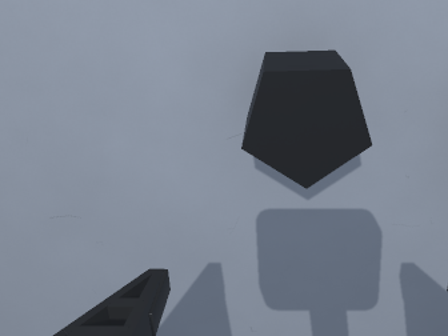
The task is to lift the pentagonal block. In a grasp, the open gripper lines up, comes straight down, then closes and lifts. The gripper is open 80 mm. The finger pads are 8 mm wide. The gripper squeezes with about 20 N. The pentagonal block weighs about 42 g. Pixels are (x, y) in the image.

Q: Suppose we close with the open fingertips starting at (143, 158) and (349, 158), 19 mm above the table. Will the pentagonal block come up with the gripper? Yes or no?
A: No
